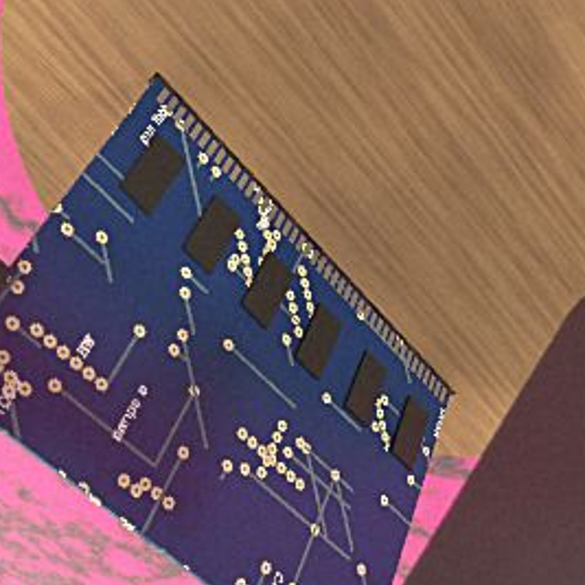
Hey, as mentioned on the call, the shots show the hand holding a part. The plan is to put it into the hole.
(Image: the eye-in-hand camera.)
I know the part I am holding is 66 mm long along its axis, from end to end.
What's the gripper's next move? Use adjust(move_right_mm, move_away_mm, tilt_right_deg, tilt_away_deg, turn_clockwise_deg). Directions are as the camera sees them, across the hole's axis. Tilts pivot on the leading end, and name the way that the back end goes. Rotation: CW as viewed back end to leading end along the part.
adjust(0.2, 0.2, 0, 0, 0)
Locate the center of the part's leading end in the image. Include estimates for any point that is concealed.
[317, 253]
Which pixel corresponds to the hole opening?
[318, 253]
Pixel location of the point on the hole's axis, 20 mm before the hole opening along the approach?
[282, 329]
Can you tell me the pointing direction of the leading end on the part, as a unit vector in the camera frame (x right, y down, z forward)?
[0.40, -0.76, 0.51]
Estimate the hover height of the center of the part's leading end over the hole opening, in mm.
0.2
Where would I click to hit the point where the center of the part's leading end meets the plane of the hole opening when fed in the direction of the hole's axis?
[317, 252]
